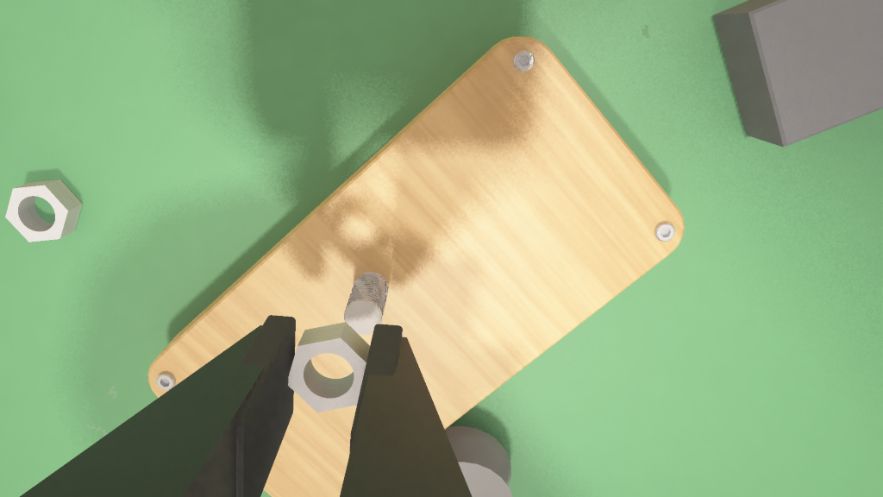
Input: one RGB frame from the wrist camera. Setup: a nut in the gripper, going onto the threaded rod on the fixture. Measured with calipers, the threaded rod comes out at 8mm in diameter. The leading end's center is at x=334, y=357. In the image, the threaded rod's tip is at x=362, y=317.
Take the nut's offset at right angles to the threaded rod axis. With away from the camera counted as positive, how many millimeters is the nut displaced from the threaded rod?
1.3 mm

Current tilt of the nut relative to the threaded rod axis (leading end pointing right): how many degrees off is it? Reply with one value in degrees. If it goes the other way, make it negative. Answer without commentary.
0

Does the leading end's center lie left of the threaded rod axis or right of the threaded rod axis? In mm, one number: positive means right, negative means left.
-2.9

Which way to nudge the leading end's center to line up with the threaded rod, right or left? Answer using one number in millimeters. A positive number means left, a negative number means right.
-2.9

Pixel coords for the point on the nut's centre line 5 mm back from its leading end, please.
x=330, y=370

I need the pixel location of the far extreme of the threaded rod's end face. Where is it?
x=357, y=334

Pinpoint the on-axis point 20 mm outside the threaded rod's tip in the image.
x=349, y=363

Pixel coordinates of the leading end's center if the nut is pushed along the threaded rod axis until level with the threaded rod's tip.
x=347, y=319

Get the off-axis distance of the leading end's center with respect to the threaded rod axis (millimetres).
3.1 mm
